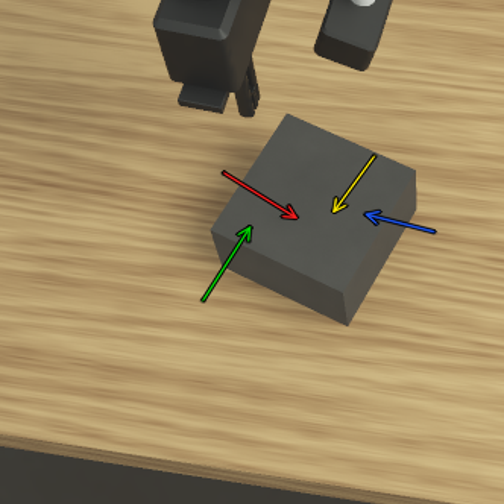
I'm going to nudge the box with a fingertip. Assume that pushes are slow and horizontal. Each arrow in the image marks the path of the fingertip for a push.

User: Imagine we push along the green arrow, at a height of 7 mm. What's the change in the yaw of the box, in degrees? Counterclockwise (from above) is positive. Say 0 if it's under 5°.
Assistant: -23
